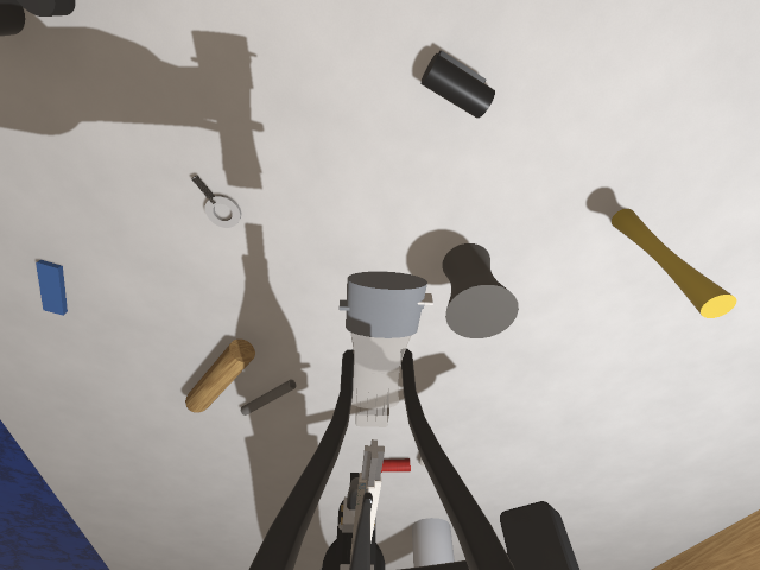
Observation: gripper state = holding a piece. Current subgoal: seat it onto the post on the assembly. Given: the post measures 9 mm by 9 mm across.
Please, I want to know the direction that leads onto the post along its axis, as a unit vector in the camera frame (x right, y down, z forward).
[-0.09, 0.82, 0.57]
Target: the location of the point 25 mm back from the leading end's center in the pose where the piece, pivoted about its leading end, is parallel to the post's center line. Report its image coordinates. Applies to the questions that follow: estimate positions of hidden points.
[376, 372]
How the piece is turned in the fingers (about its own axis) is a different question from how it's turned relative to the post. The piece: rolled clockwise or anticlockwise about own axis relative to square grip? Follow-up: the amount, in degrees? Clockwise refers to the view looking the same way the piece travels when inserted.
0°
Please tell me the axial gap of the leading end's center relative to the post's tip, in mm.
23.9
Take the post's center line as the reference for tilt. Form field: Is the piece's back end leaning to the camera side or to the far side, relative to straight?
The back end leans 5° to the camera side.
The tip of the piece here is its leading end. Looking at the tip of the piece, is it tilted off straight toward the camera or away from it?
Away
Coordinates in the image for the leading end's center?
[371, 412]
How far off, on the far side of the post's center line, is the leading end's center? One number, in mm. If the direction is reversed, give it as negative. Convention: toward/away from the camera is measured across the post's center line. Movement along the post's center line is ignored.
1.2
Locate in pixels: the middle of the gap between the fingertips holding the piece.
[377, 351]
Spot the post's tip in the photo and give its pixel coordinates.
[374, 448]
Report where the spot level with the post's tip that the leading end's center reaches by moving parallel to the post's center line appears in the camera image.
[367, 445]
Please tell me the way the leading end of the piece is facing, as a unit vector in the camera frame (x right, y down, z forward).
[-0.08, 0.76, 0.64]
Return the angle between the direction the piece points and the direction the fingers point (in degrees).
91
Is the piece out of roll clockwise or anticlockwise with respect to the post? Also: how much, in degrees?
0°
